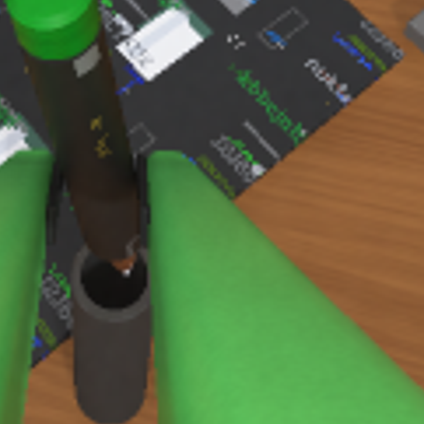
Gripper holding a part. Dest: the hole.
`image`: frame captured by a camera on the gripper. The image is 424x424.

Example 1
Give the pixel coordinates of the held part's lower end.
(126,271)

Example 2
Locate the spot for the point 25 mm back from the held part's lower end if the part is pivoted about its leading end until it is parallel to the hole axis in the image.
(130,209)

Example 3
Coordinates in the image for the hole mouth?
(114,274)

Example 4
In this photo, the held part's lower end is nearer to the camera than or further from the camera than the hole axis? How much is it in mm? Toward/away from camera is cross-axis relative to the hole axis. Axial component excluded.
0.1 mm nearer

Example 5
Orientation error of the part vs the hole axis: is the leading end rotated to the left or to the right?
Right

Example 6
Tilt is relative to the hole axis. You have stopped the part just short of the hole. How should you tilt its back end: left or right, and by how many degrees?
Right, 7.1°

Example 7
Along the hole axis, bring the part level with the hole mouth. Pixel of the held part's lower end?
(126,276)

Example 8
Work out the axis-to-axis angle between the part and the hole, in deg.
7.1
